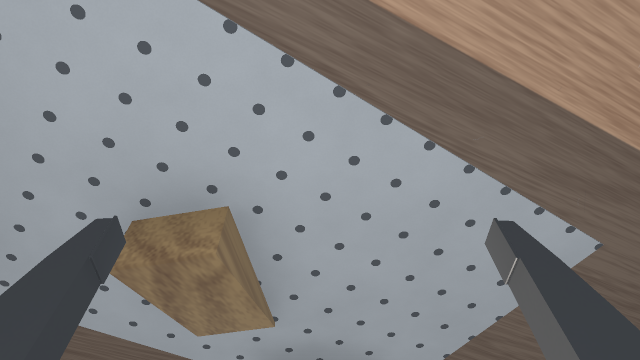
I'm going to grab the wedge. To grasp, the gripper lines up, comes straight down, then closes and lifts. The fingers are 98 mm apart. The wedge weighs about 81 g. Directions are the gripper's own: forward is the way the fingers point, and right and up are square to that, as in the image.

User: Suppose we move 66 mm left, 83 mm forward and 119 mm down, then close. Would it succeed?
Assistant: Yes.
